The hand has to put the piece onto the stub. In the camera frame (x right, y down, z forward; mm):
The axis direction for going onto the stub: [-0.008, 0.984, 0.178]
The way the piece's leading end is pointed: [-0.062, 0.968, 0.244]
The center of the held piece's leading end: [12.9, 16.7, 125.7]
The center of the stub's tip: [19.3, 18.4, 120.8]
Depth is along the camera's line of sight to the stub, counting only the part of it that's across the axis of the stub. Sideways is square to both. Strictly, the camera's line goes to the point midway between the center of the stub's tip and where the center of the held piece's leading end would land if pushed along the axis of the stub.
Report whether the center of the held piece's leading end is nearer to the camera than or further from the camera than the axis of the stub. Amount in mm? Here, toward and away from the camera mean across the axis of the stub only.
Further, 4 mm

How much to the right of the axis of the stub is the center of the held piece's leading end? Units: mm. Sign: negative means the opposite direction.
-7

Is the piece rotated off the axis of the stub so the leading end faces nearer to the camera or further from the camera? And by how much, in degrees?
Further, 3°

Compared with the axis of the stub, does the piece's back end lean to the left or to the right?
Right
